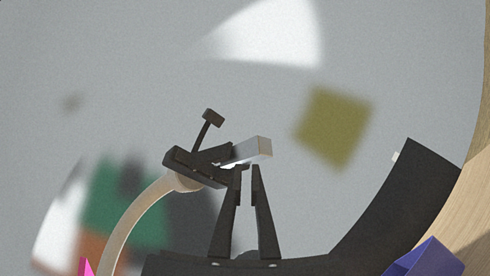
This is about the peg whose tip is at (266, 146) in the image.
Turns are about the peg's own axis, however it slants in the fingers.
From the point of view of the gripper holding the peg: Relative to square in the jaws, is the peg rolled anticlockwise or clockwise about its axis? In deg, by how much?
Clockwise, 18 degrees
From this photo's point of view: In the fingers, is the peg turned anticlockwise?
Yes
